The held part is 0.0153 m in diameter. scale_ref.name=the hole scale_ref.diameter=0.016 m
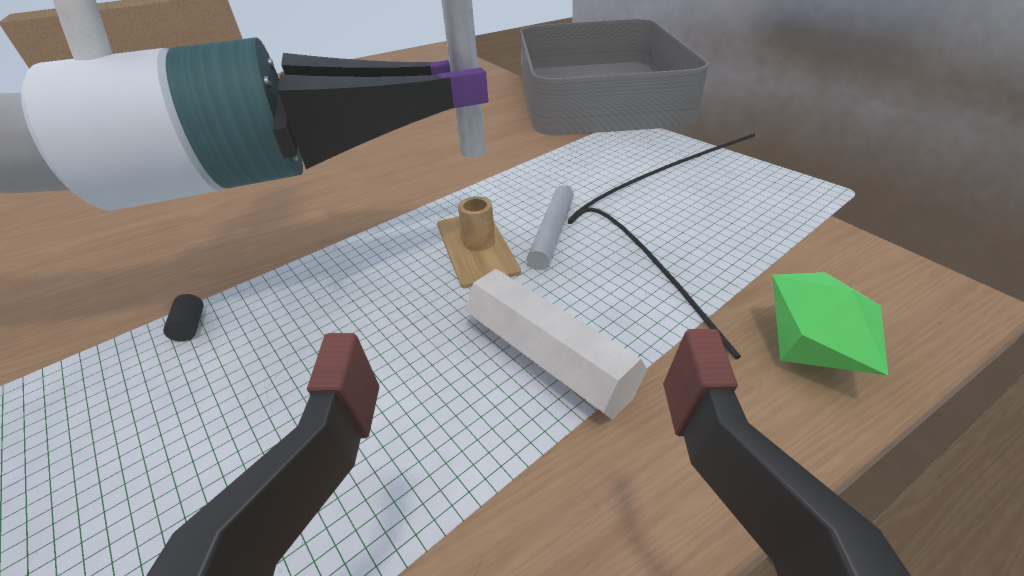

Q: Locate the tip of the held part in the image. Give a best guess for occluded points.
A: [473, 152]

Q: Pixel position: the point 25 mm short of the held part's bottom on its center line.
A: [468, 110]

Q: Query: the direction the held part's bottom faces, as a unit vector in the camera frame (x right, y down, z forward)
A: [0.05, 0.76, 0.65]

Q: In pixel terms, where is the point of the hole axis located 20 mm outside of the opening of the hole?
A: [471, 177]

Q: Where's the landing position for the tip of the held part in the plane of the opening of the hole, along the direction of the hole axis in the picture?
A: [479, 206]

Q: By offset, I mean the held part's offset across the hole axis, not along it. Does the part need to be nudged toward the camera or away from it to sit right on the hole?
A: Away from it
